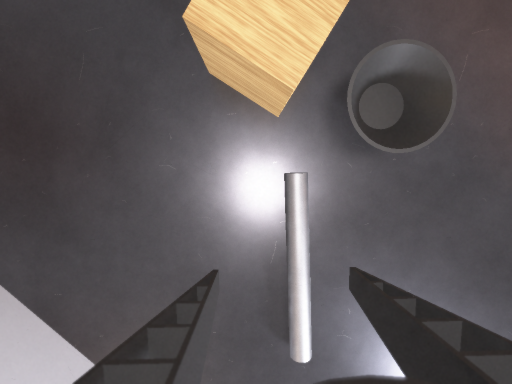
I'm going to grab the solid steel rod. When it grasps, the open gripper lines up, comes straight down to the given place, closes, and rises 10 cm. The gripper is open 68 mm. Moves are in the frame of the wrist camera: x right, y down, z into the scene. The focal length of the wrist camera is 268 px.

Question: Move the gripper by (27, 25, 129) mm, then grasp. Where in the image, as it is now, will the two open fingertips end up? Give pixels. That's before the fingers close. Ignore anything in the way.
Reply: (263, 263) and (331, 261)

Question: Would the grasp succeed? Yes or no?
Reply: Yes
